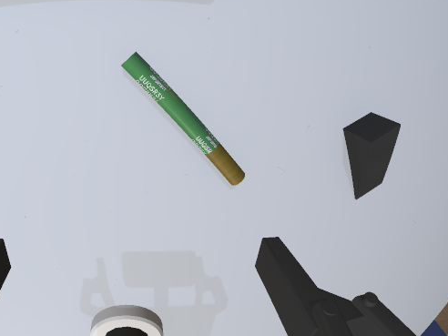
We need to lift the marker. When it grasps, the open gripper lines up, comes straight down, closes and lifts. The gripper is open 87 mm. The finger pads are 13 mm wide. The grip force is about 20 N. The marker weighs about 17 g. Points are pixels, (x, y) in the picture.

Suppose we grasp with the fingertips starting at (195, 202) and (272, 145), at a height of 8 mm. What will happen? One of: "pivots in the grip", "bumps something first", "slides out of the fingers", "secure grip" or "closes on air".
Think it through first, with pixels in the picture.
Way in: clear.
The fingers overlap it by 8 mm from their tips.
Width at the pads: 16 mm
Once gripped, the pads press on it head-on.
Weight: about 17 g
Center of mass: (188, 122), 65 mm horizontally from the middle of where it's gripped
The pads can hold that.
Answer: secure grip
